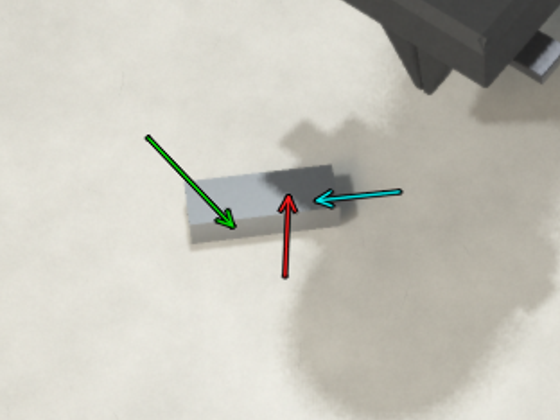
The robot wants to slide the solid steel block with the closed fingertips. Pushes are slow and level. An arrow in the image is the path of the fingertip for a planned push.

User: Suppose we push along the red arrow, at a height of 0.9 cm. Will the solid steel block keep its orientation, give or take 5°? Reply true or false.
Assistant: false
